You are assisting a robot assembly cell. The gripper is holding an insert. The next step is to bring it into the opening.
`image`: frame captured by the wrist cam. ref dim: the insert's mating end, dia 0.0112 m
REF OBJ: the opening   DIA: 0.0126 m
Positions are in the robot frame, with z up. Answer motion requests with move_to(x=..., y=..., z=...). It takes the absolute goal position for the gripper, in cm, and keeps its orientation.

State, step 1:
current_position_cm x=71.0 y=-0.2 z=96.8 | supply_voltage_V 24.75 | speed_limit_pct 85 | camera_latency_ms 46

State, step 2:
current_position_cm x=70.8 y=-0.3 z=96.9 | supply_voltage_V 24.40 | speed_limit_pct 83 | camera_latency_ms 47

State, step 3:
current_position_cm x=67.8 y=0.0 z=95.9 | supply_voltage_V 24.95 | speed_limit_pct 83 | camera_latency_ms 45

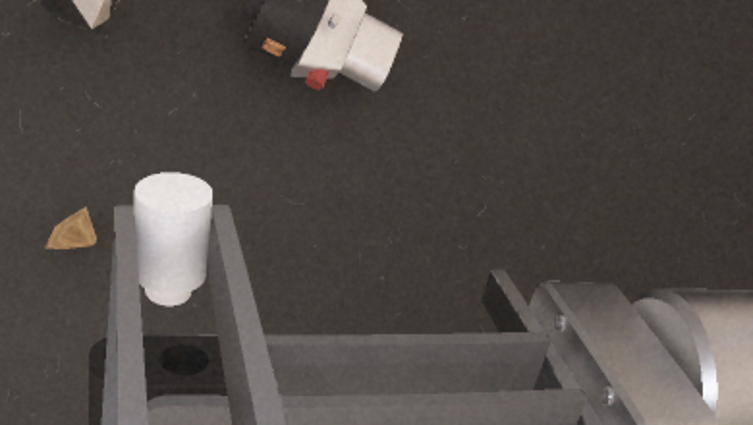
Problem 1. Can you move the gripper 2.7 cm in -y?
move_to(x=67.8, y=-2.7, z=95.9)
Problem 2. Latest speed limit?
83%
